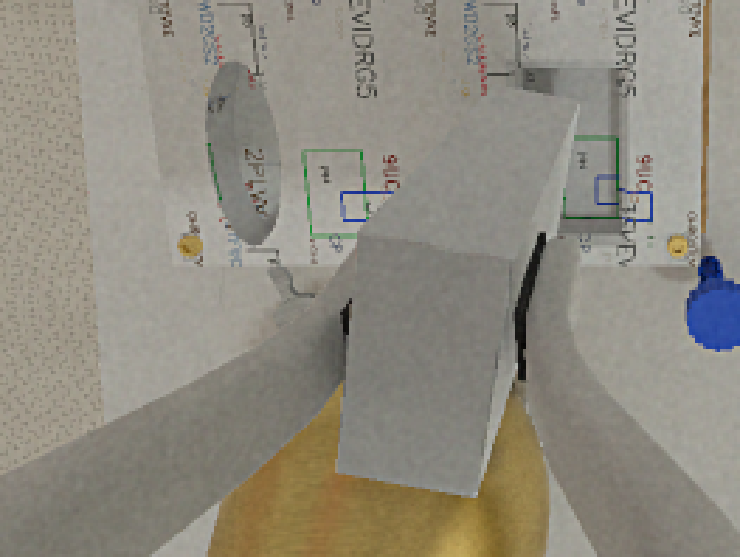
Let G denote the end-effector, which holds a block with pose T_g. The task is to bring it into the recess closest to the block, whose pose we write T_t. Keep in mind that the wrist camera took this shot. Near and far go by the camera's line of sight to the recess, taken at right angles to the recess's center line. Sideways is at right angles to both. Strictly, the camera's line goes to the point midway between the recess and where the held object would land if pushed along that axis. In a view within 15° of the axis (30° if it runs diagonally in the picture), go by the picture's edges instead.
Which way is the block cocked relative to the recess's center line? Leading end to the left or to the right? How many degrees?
Right, 0.1 degrees
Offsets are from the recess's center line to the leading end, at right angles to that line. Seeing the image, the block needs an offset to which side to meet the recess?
The right
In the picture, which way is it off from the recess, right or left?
left
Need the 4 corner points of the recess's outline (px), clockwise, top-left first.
(513, 68), (619, 68), (620, 238), (519, 238)
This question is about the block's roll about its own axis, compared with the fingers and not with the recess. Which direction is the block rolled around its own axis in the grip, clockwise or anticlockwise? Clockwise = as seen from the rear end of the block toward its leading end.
Clockwise
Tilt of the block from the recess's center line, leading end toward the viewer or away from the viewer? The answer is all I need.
Toward
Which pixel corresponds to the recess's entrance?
(568, 155)
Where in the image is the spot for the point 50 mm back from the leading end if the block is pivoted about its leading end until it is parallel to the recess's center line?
(461, 289)
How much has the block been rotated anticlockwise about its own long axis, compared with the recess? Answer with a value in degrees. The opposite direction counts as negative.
-10.9
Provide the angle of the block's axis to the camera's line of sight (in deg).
26.9 degrees
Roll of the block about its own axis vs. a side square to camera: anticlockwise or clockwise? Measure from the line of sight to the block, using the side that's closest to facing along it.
Anticlockwise
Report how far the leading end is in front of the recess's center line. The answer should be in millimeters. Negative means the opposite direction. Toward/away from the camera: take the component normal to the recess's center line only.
-4.2
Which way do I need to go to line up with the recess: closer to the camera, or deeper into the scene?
Closer to the camera.
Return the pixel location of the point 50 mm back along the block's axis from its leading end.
(453, 308)
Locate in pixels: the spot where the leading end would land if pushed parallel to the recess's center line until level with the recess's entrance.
(530, 158)
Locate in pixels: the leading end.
(525, 167)
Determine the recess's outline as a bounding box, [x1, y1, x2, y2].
[513, 68, 620, 238]
